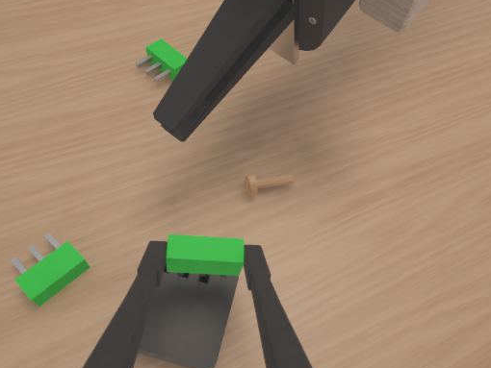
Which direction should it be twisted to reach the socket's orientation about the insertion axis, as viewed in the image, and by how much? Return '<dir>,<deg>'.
clockwise,13.9
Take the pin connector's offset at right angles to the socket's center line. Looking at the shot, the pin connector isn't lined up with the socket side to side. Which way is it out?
Right
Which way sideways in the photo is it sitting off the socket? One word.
right
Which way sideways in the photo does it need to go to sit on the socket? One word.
left
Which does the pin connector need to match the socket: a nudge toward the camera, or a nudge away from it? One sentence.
It needs a nudge away from the camera.
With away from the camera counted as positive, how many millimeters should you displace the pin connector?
5.2 mm
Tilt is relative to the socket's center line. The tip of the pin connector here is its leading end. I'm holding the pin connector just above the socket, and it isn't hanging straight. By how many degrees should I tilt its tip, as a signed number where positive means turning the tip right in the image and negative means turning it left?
2.5°
